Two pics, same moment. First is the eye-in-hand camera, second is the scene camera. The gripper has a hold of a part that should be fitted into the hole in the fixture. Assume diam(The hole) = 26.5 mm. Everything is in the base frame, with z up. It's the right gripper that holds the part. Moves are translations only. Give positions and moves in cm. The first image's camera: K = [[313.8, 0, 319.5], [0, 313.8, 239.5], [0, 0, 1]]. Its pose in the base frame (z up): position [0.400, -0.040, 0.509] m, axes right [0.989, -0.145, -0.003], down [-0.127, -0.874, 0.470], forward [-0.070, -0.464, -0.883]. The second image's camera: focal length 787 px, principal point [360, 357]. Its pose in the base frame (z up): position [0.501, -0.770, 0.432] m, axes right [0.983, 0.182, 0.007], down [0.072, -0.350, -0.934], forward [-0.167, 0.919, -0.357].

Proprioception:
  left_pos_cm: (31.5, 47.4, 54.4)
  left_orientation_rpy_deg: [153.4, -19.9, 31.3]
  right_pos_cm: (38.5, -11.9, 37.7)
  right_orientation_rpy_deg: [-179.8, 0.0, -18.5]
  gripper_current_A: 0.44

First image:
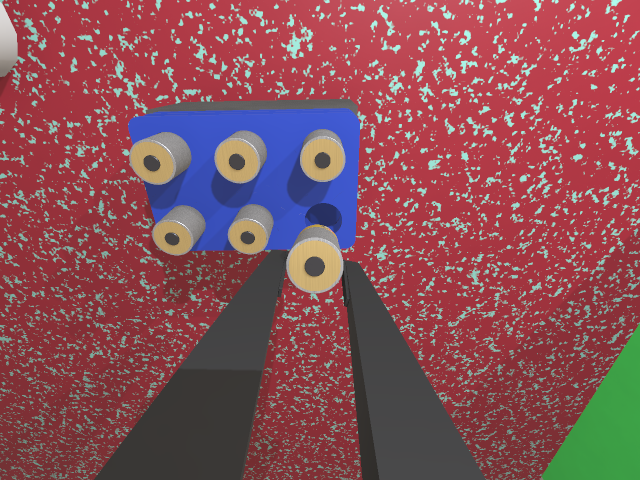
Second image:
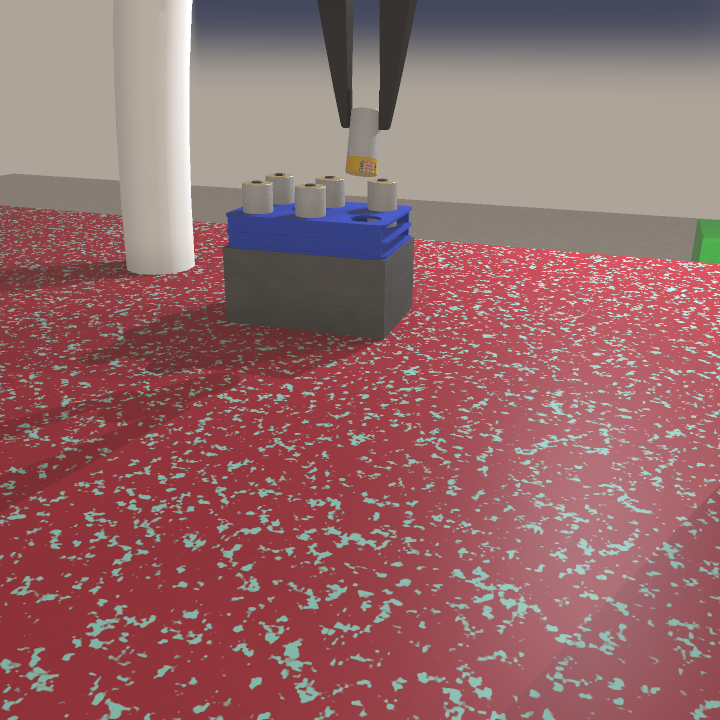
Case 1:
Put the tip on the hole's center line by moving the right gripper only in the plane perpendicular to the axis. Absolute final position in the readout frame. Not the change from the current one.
(38.9, -11.9, 37.7)
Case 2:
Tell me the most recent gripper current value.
0.44 A
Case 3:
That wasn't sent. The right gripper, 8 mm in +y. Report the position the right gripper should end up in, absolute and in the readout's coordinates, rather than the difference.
(38.5, -11.1, 37.7)
